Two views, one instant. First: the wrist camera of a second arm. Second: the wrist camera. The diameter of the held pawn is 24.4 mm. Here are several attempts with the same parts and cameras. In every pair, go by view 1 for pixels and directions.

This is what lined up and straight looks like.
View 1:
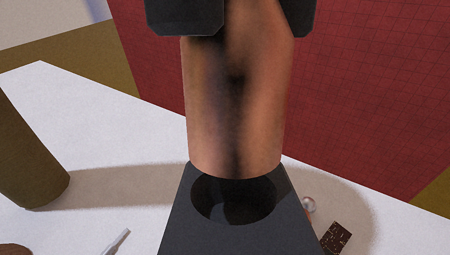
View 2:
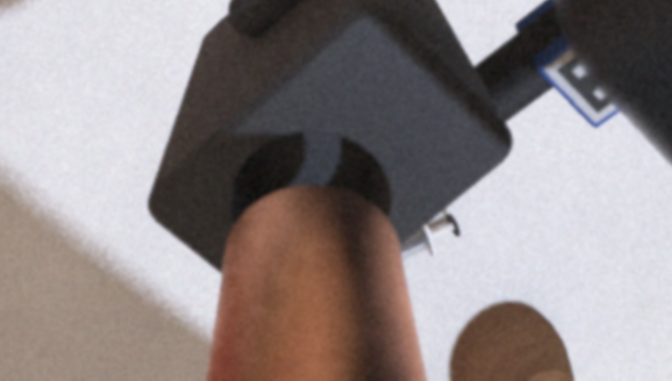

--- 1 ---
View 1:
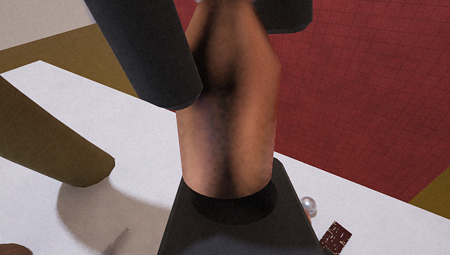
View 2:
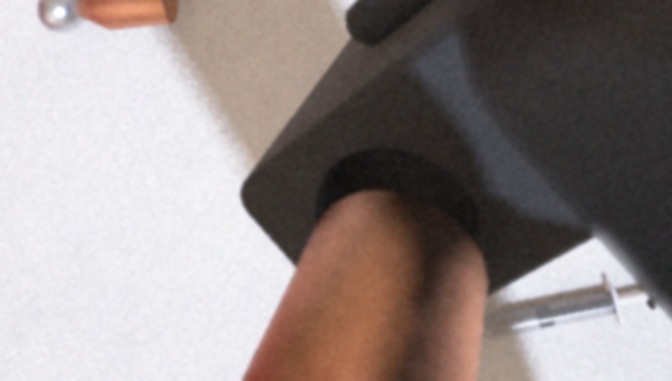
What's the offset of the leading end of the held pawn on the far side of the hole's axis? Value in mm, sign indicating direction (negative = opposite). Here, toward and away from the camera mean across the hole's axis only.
-0.4
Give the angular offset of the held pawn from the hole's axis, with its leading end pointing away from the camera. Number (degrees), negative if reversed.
0
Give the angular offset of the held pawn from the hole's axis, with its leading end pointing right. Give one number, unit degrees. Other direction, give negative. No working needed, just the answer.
1
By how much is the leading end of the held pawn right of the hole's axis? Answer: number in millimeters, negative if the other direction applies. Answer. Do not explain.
-2.0
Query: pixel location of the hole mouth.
(233,189)
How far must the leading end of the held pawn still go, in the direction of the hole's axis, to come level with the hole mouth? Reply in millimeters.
7.4 mm

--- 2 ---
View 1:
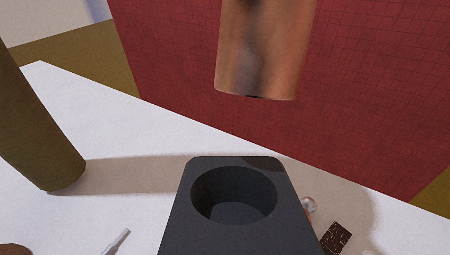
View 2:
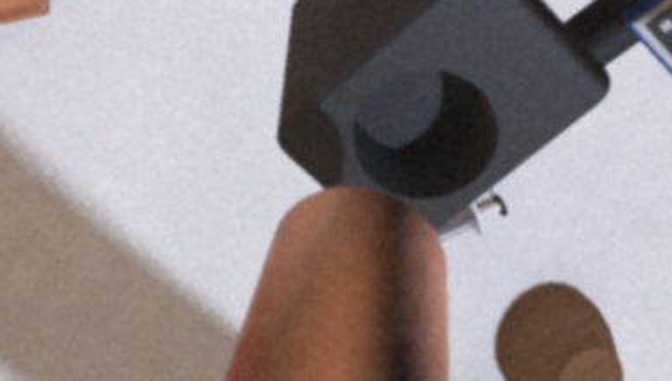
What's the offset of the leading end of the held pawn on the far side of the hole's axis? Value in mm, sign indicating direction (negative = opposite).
12.7
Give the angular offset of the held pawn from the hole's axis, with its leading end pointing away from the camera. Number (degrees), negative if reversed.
-7
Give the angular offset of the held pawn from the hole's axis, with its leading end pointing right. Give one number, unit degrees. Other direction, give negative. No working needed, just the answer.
-6
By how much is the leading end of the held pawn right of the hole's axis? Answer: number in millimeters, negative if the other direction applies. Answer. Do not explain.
4.9
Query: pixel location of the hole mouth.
(233,189)
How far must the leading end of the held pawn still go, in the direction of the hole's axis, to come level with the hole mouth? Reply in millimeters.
26.0 mm

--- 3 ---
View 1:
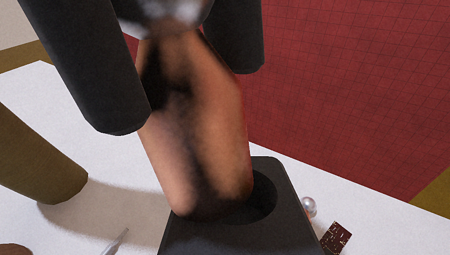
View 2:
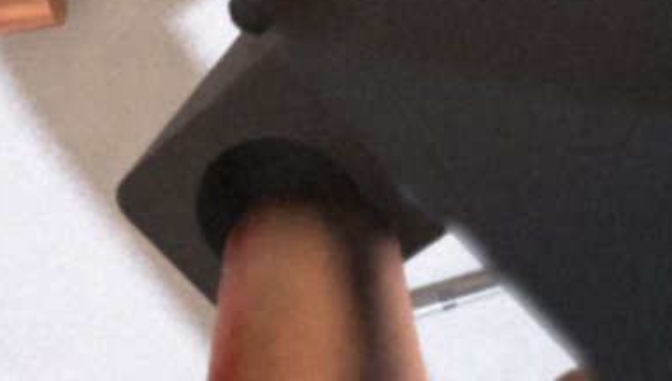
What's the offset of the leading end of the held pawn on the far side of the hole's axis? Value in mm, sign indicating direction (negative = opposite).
-0.8
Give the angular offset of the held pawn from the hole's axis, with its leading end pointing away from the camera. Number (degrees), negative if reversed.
7
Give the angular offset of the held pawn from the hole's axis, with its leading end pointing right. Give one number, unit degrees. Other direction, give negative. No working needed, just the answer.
9
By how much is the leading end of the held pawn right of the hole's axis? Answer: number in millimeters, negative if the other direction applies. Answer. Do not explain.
-6.6
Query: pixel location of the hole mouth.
(233,189)
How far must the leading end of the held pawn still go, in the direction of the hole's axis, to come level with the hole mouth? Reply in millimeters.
2.6 mm

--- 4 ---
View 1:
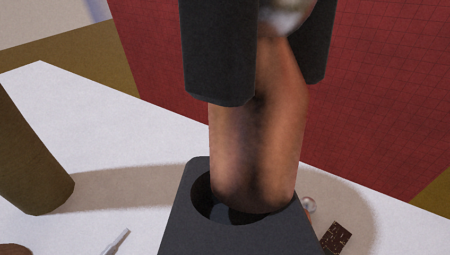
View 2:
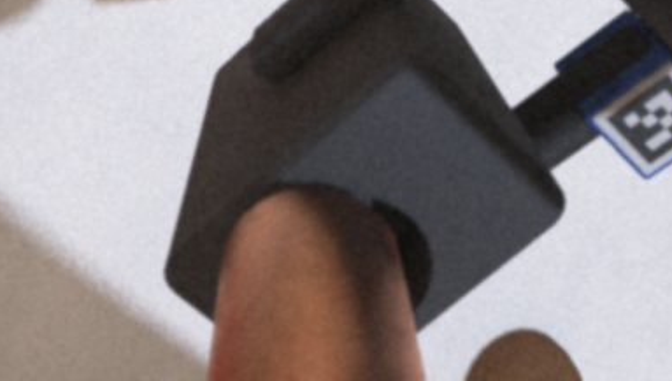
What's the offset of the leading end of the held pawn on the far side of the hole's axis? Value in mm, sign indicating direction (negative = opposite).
2.2
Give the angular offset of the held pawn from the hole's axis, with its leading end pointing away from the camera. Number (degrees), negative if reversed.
1
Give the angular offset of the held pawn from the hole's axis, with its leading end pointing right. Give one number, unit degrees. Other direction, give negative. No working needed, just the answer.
0
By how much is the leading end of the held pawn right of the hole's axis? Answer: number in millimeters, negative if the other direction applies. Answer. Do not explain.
5.0
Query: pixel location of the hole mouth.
(233,189)
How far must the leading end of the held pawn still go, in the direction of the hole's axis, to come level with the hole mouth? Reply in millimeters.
1.2 mm

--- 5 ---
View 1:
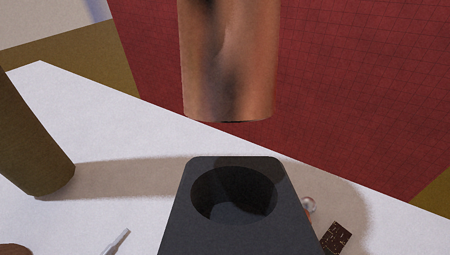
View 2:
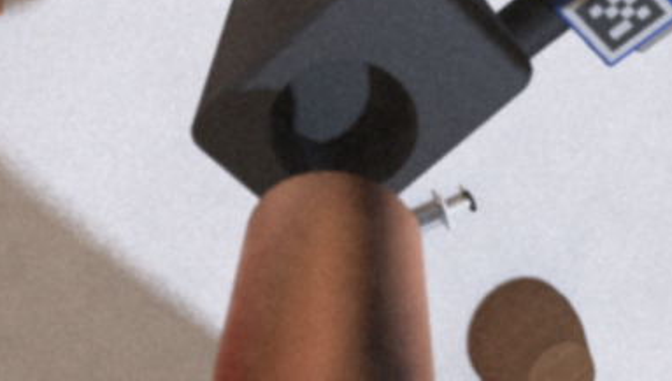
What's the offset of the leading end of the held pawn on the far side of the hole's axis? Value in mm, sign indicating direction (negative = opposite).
4.8
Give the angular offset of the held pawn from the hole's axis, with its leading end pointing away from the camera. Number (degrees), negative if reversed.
-7
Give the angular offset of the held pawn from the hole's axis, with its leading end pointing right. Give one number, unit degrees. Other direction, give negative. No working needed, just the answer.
1
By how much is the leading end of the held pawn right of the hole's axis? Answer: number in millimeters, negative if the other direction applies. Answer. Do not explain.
-1.5
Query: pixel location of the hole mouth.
(233,189)
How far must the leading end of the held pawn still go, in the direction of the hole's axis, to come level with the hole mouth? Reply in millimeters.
22.2 mm
